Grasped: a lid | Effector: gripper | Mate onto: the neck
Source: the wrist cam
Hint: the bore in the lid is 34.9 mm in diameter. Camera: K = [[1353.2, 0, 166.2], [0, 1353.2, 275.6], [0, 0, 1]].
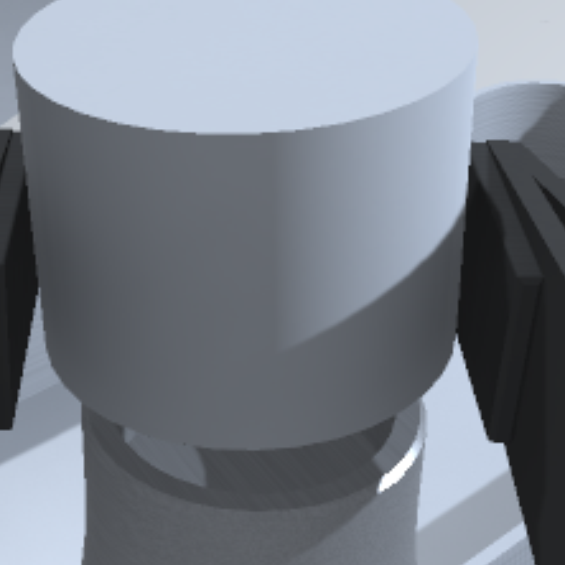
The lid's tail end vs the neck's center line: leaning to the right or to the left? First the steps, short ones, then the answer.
Lower end at [248, 323]
20 mm back along its center line: [244, 134]
If it were straight, that would be at [253, 133]
The difference has a component of 8.4 px to the left
At about 11.41 px/mm, that's 8.4 / 11.41 = 0.7 mm
Its tail end leans asin(0.7 / 20) = 2° that way, so its lower end points to the right
=> Left
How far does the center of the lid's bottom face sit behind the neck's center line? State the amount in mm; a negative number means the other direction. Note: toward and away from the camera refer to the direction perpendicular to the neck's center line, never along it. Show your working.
Lower end at [248, 323], neck at [253, 400]
Gap along the axis ≈ 7.9 mm
Pushed straight on, it lands at [246, 390]
Its miss has a component of 10.0 px away from the viewer
Scale that way ≈ 6.08 px/mm
Offset = 10.0 / 6.08 = 1.6 mm
=> 1.6
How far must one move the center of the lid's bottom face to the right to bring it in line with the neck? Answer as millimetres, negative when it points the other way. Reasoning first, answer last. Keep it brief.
Lower end at [248, 323], neck at [253, 400]
Gap along the axis ≈ 7.9 mm
Pushed straight on, it lands at [246, 390]
Its miss has a component of 6.5 px to the left
Scale that way ≈ 10.23 px/mm
Offset = 6.5 / 10.23 = 0.6 mm
=> 0.6
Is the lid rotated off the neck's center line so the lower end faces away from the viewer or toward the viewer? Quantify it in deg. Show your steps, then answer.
If it were straight, the lid would be seen about 57° from end-on
It's seen about 56° from end-on
Its tail end leans 57 - 56 = 1° toward the viewer, so its lower end points away from the viewer
=> 1° away
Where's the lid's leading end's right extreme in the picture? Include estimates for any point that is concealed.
[453, 323]
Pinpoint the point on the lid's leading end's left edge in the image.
[48, 324]
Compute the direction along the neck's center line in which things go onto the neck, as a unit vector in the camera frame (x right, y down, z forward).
[0.01, 0.85, 0.52]
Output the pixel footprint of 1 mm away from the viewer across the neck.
6.1
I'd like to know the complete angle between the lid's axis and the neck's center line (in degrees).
2
